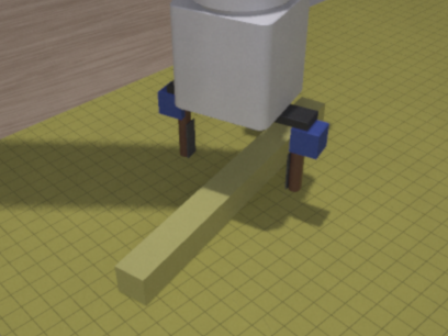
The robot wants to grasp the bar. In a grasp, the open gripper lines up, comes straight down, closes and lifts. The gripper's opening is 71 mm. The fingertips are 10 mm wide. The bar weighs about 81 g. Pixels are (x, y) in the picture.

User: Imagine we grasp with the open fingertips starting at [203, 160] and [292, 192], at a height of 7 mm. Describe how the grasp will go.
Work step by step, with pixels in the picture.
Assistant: Way in: clear.
The fingers overlap it by 13 mm from their tips.
Width at the pads: 19 mm
Once gripped, the pads press on it head-on.
Weight: about 81 g
Center of mass: [236, 184], 15 mm horizontally from the middle of where it's gripped
The pads can hold that.
Answer: It's held firmly, and lifts cleanly.
